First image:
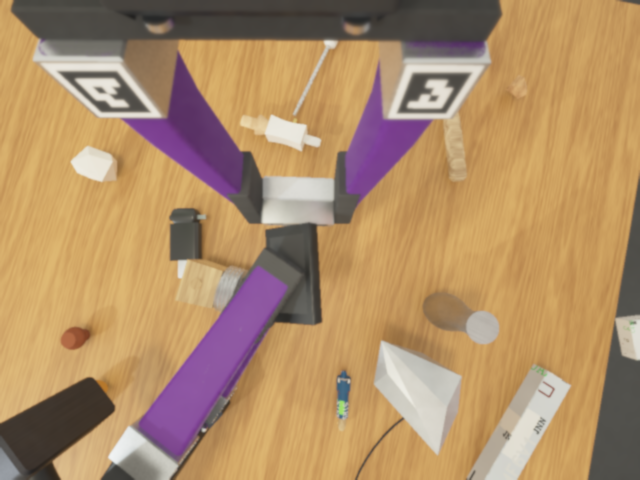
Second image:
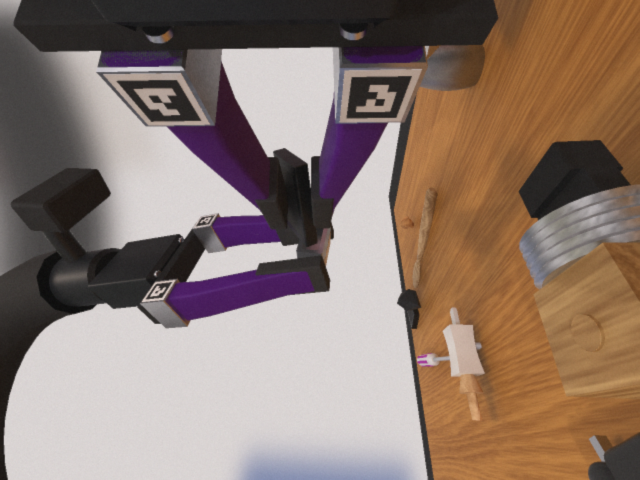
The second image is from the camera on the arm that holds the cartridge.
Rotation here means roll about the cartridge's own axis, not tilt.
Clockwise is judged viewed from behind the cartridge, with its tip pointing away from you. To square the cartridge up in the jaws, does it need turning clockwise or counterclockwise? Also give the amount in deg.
Clockwise, 27 deg
